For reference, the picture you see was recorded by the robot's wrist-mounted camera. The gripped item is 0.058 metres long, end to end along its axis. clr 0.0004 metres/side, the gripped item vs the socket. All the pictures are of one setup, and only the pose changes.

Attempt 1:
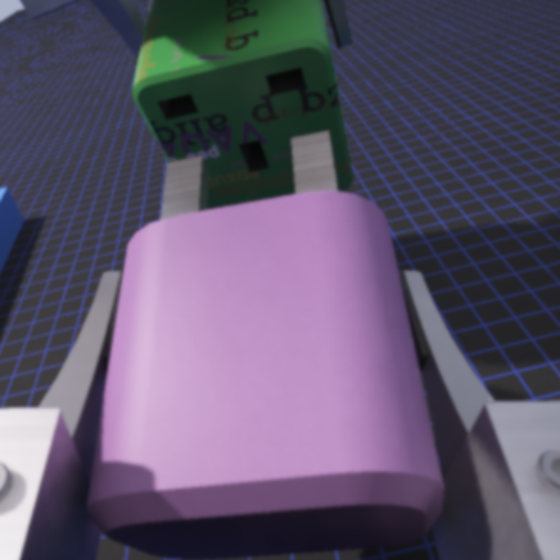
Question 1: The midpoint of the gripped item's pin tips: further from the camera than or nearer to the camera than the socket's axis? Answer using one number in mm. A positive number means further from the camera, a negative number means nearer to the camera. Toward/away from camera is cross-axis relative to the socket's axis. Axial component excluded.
-1.3

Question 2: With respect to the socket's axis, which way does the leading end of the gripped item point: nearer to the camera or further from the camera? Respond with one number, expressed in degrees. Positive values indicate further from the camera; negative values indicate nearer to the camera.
0

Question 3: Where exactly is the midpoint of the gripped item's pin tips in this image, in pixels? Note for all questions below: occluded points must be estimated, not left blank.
(261, 190)

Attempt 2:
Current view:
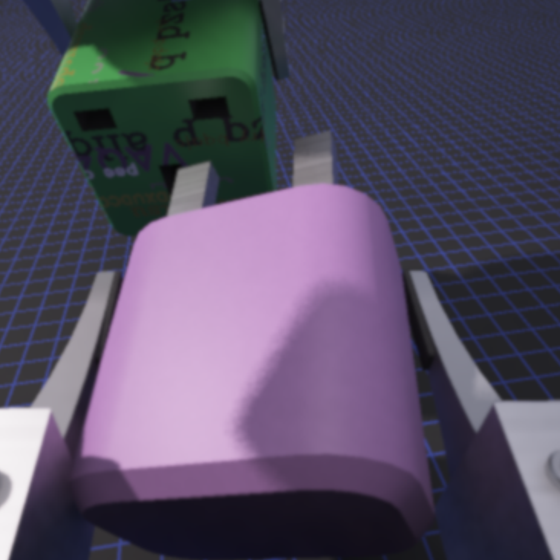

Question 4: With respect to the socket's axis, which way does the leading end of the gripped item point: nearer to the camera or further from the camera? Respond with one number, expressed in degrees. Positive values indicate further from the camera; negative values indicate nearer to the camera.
2

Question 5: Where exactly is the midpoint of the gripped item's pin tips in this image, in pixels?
(273, 195)

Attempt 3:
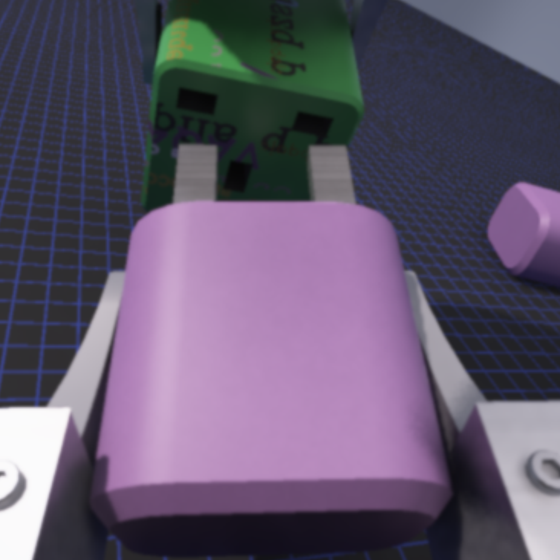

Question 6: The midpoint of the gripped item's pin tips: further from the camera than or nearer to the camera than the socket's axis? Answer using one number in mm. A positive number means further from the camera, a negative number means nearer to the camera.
-0.2

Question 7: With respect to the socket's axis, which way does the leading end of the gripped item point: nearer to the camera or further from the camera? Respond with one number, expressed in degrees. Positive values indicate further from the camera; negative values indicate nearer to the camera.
0

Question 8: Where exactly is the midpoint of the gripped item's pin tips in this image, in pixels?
(261, 190)

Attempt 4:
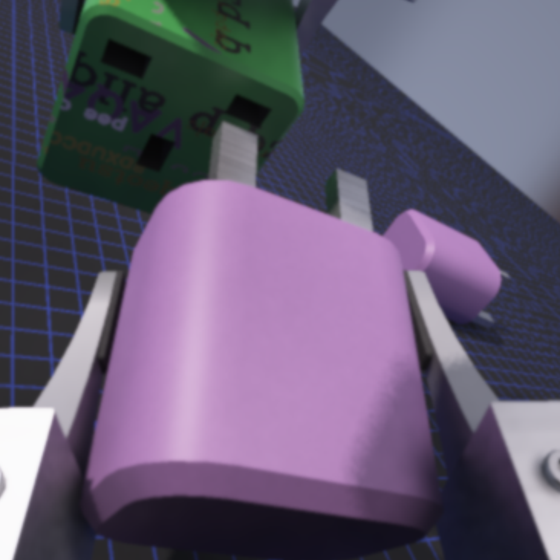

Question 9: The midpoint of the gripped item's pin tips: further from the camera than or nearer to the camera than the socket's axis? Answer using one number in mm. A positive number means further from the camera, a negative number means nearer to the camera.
8.3

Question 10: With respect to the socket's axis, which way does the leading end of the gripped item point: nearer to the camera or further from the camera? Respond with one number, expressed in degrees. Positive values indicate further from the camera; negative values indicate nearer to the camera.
1

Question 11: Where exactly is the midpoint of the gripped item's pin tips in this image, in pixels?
(267, 191)

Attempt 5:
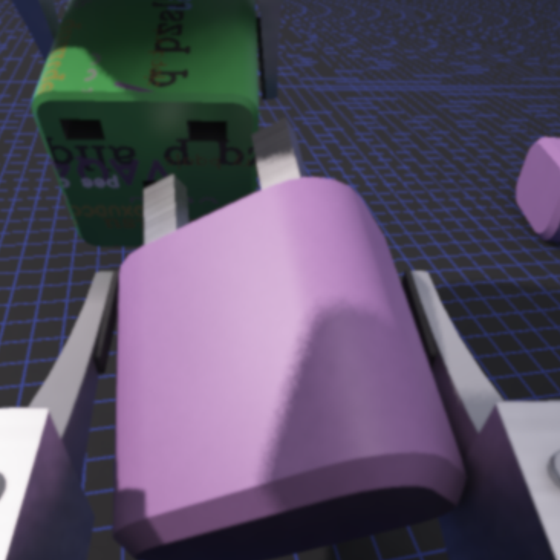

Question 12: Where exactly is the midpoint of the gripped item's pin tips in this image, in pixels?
(244, 190)
